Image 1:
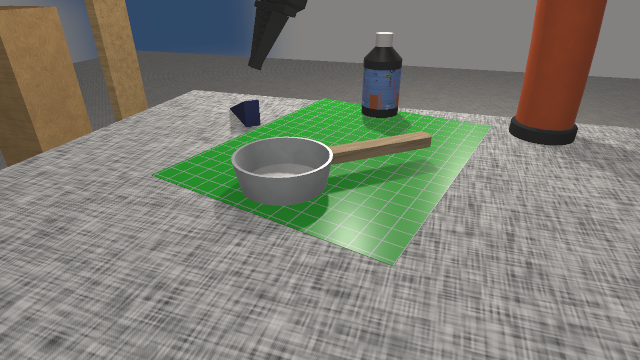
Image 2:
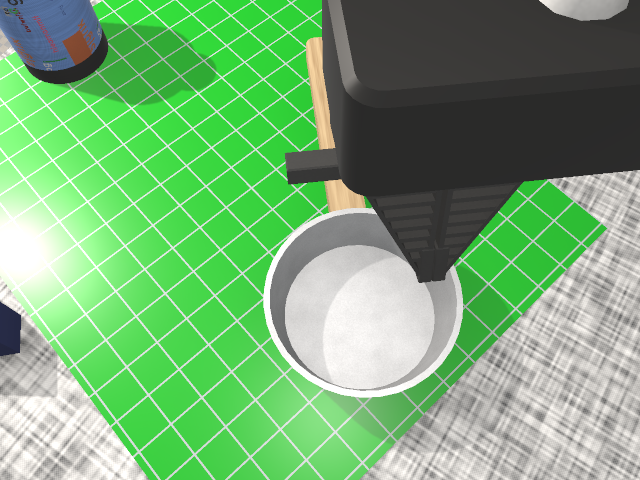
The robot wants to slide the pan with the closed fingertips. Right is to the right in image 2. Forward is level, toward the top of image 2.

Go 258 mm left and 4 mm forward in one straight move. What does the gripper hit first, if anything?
Nothing
